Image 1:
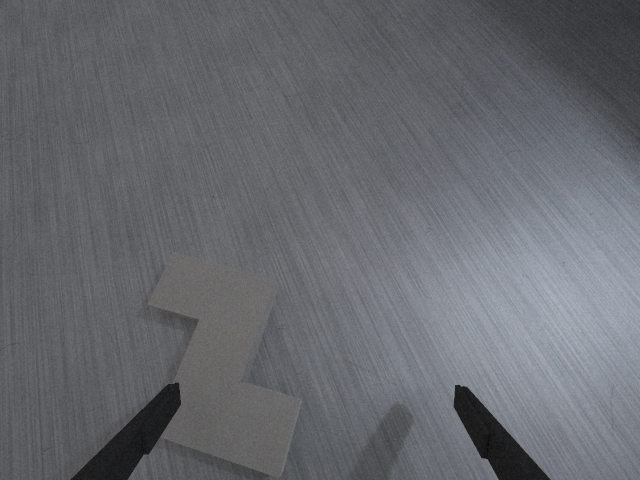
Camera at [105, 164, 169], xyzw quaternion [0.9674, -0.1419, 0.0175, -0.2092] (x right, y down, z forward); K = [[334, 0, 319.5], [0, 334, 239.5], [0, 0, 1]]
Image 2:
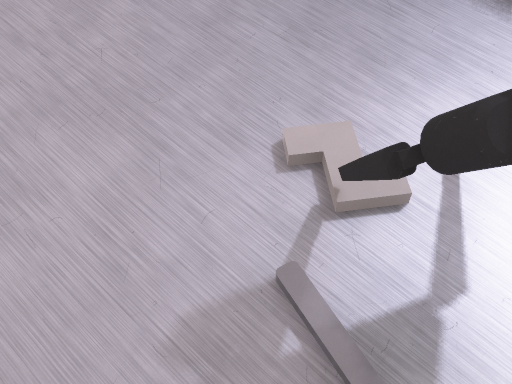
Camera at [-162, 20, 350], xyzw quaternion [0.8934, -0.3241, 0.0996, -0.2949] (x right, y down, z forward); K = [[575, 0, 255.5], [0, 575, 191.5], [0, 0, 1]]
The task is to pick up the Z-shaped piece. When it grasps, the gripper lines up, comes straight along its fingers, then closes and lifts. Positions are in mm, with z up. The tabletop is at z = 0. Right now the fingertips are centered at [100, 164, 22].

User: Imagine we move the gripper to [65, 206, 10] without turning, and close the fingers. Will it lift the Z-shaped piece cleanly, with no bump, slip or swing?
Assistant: Yes

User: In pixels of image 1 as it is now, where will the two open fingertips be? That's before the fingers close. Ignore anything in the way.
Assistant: [108, 323] and [337, 324]

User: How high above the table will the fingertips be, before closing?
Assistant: 10 mm

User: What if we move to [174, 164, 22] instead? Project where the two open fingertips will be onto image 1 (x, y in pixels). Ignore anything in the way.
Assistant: [355, 338] and [618, 339]

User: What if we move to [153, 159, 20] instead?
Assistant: [311, 365] and [578, 367]

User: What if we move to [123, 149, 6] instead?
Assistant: [252, 414] and [506, 417]

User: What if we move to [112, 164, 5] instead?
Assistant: [222, 384] and [465, 386]
